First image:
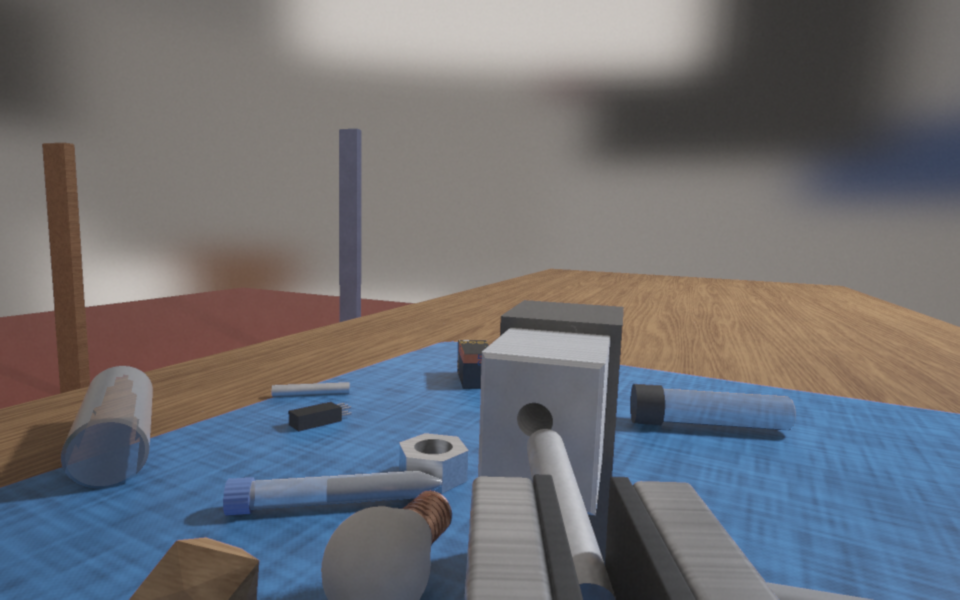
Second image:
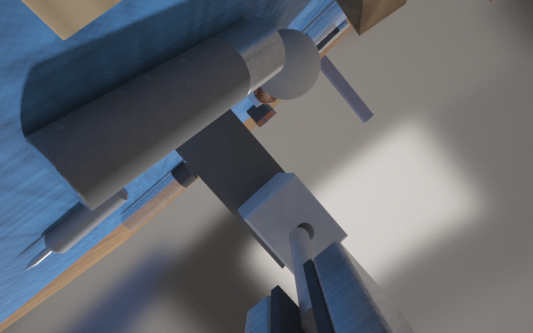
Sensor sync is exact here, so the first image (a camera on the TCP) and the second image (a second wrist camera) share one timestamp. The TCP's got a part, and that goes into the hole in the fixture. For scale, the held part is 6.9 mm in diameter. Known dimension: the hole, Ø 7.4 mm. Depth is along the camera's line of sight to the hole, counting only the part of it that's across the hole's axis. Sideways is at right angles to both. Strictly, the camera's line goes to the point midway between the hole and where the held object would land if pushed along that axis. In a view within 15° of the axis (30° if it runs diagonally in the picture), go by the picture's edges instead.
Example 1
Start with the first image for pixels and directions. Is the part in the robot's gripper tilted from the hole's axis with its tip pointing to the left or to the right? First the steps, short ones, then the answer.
Tip at [545, 446]
30 mm back along its center line: [567, 536]
If it were straight, that would be at [513, 529]
The difference has a component of 52.8 px to the right
At about 7.62 px/mm, that's 52.8 / 7.62 = 6.9 mm
Its back end leans asin(6.9 / 30) = 13° that way, so its tip points to the left
Answer: Left
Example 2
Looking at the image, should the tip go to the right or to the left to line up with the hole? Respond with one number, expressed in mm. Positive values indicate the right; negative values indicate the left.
-3.8
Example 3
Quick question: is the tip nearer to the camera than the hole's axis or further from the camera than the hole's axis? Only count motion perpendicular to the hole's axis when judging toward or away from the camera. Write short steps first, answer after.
The first image: tip at [545, 446], hole at [534, 420]
The second image: tip at [298, 237], hole at [304, 232]
Let g be the gap along the axis, d the offset away from the first image's camera, and s the offset to the right in the first image
s ≈ 3.8 mm
In the first image it looks 3.5 mm out along the axis: 0.37 g + 0.93 d - 0.04 s = 3.5
In the second image it looks -0.8 mm out along the axis: 0.34 g - 0.78 d - 0.53 s = -0.8
Solving: g = 6.6 mm, d = 1.3 mm
Answer: Further
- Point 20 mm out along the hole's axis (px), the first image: [515, 460]
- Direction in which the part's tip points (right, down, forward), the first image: [0.02, -0.14, 0.99]
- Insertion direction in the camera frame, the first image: [0.26, -0.12, 0.96]
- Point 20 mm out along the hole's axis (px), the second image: [324, 245]
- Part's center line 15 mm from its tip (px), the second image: [303, 256]
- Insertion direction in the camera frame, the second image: [-0.17, 0.02, 0.99]
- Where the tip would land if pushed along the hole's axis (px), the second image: [293, 233]
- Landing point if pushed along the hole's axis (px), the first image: [549, 434]
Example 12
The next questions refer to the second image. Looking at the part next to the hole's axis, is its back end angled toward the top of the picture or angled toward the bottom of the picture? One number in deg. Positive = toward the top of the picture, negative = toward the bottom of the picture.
-9
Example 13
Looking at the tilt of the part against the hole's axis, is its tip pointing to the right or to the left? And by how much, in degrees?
Right, 11°
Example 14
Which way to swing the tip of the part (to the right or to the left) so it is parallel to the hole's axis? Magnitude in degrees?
Left, 11°
